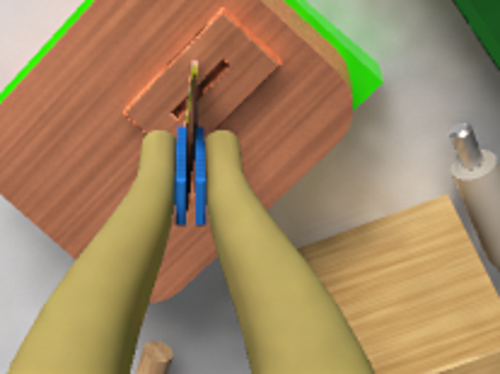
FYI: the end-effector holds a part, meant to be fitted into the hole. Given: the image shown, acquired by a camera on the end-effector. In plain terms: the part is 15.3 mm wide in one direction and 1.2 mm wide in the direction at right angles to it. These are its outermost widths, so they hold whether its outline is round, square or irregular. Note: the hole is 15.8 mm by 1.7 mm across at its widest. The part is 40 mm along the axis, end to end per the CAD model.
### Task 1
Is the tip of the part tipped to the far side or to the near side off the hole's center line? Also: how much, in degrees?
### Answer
far side, 4°
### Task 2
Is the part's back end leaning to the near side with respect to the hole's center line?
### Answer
yes
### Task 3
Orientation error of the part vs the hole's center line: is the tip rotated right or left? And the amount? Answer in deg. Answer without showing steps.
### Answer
left, 6°
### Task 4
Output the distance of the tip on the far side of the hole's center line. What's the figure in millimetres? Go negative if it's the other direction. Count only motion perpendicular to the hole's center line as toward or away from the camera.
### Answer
1.9
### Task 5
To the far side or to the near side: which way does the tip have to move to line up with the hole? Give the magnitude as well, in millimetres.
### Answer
near side, 1.9 mm
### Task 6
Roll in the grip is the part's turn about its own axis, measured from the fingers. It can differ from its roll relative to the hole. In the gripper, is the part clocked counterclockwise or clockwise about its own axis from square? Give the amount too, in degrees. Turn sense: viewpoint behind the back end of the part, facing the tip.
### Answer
clockwise, 6°
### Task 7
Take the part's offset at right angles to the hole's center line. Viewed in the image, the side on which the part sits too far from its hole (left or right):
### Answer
Left
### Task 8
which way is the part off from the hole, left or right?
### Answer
left
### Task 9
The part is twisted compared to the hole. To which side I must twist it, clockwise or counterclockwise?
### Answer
Clockwise
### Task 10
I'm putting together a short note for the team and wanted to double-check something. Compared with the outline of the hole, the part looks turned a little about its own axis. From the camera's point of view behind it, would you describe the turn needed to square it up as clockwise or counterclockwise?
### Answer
Clockwise
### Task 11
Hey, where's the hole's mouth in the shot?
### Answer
[200, 90]
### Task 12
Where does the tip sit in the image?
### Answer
[190, 96]
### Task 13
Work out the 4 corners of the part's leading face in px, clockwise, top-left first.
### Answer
[191, 60], [197, 60], [189, 132], [184, 132]
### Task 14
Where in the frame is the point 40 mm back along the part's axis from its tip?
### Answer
[190, 166]
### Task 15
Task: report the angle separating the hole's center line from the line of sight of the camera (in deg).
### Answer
19°
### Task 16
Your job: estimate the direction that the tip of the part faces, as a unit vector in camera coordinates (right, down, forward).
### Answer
[0.00, -0.24, 0.97]
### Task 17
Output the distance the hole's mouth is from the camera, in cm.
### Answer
20.5 cm
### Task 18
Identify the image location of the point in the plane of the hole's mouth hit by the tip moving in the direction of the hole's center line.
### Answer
[191, 95]
